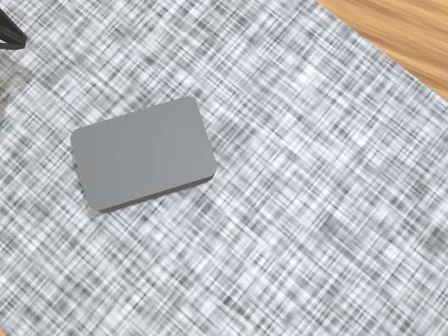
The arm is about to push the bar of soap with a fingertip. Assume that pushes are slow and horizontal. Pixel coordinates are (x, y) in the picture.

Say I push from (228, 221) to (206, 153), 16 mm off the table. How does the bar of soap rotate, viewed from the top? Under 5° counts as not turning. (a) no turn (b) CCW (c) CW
b
